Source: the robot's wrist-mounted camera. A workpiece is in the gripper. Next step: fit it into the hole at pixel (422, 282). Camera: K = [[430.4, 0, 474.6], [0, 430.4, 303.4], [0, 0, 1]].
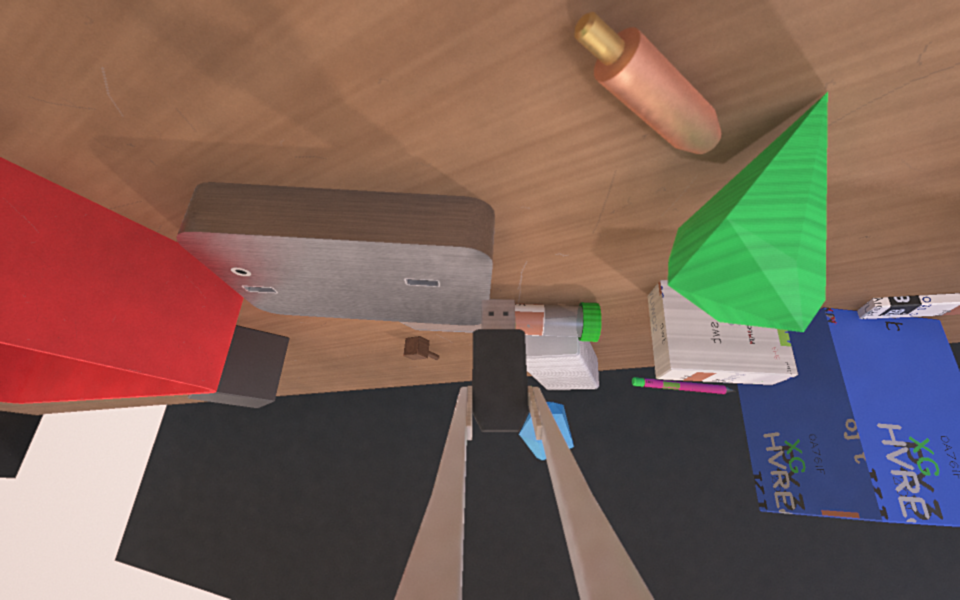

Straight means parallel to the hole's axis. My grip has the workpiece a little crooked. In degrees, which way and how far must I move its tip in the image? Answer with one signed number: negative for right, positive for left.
-3°

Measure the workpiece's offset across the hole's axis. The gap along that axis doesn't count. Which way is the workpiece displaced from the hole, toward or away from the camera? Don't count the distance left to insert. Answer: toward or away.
toward

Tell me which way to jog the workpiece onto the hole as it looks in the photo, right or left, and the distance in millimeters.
Left, 29 millimeters

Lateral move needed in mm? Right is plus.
-29 mm
